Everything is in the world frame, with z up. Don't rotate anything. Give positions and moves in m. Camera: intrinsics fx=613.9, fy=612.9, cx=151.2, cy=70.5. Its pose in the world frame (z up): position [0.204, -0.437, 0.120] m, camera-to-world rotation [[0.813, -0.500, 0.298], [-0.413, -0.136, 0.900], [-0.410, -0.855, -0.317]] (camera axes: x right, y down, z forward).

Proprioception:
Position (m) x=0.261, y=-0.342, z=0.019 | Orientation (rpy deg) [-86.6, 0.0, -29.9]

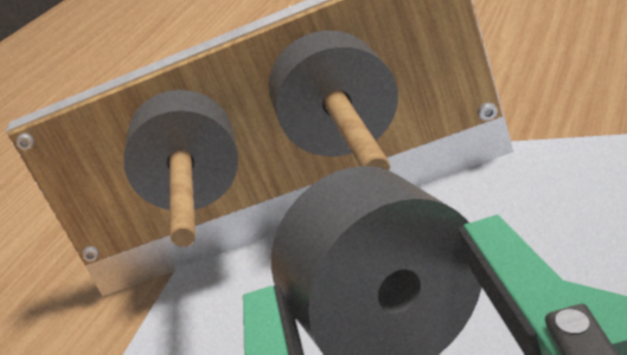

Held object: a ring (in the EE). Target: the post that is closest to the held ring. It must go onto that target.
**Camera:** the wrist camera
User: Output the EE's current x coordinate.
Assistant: 0.261
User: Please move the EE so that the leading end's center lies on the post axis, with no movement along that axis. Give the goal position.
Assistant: x=0.275, y=-0.349, z=0.018
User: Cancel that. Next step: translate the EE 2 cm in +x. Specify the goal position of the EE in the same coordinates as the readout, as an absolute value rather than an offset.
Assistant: x=0.281, y=-0.342, z=0.019
